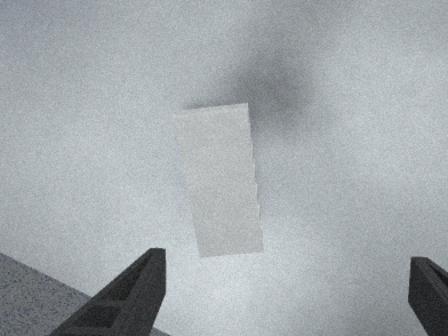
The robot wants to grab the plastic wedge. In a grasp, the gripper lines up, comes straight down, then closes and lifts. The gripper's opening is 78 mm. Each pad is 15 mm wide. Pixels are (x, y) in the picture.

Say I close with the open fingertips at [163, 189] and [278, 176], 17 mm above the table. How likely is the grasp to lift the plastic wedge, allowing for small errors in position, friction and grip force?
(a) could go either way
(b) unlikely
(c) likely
a
